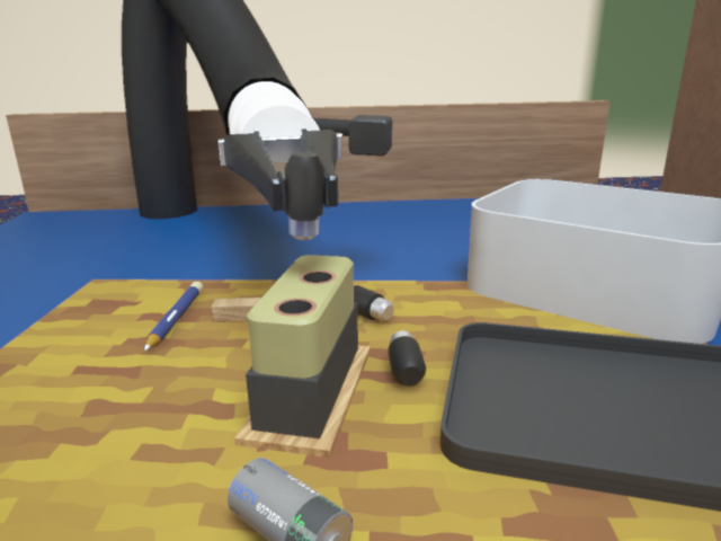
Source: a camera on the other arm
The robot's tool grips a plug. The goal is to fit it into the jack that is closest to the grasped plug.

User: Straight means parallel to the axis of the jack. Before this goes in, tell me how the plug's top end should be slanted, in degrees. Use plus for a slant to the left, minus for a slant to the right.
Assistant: +4°
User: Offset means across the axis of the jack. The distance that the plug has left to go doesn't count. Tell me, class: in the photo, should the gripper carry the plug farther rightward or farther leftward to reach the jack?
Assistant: It should carry it farther rightward.
